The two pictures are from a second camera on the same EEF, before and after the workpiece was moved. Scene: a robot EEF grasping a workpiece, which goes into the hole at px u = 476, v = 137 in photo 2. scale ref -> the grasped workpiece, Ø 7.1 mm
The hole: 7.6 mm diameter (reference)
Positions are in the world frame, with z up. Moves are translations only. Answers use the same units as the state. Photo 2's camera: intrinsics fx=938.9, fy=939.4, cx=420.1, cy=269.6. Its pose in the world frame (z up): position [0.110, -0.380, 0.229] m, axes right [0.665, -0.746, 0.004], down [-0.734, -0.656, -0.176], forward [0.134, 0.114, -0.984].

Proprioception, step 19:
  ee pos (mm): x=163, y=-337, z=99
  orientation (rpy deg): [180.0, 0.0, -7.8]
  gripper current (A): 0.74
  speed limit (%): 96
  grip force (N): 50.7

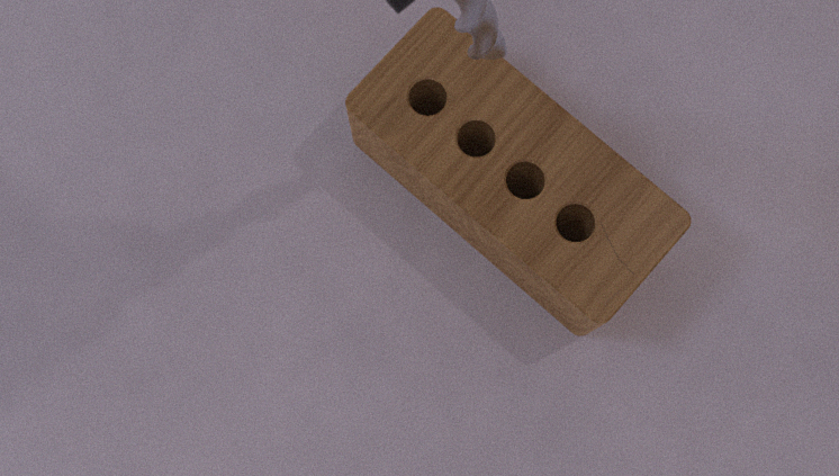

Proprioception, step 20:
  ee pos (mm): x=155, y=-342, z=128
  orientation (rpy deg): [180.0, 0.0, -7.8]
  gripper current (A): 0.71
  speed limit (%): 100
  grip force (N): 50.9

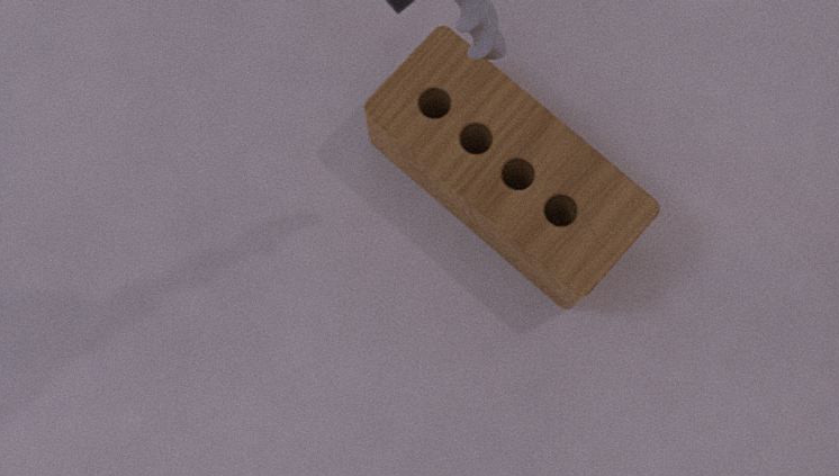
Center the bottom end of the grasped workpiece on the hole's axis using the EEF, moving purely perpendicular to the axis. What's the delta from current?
x=-1, y=-2, z=0
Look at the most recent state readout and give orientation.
[180.0, 0.0, -7.8]
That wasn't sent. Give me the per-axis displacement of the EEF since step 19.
x=-8, y=-5, z=29
